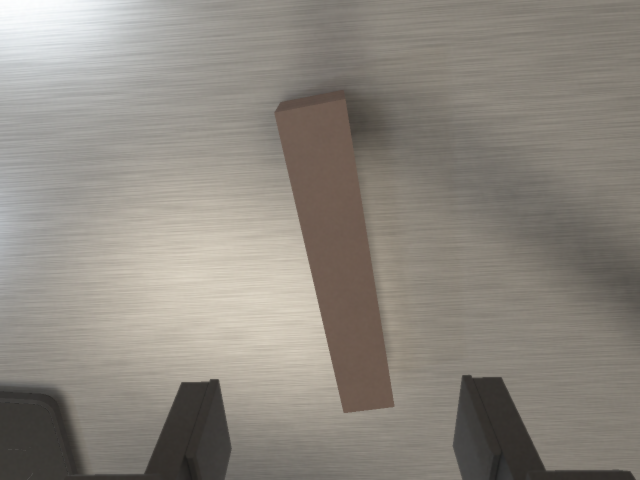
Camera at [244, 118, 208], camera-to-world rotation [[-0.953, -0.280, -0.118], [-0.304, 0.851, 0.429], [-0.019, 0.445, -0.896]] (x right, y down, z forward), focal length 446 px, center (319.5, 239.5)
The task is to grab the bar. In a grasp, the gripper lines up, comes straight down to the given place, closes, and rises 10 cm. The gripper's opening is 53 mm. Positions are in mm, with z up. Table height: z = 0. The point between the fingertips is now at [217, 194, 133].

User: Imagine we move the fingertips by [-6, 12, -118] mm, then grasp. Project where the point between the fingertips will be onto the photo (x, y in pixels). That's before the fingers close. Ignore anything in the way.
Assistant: [338, 238]

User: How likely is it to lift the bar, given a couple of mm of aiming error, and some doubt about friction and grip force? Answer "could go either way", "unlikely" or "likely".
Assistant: likely

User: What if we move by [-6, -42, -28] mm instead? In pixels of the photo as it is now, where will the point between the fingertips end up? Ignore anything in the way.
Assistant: [414, 214]

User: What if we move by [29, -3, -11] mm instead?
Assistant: [227, 339]

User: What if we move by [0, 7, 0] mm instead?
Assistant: [330, 433]

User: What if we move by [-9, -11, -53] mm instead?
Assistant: [373, 269]
